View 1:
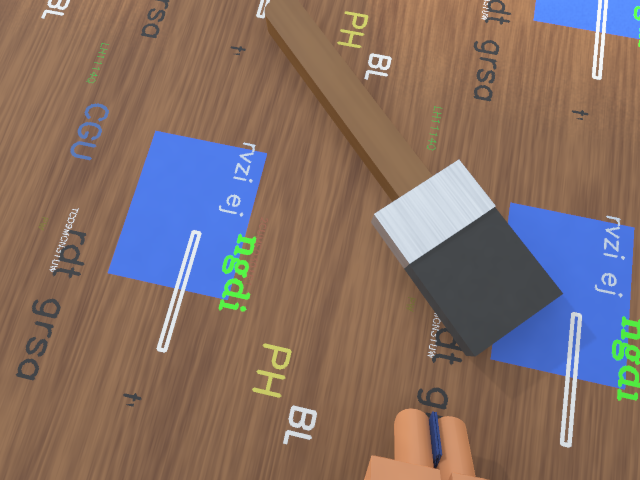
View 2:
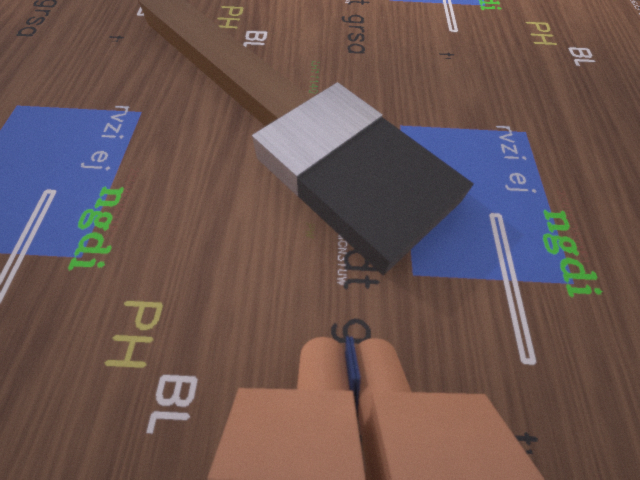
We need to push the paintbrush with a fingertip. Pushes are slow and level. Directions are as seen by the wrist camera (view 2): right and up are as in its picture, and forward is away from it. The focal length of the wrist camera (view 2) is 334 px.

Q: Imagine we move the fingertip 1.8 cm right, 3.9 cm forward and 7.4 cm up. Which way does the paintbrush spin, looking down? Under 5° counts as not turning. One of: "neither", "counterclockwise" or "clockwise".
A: counterclockwise
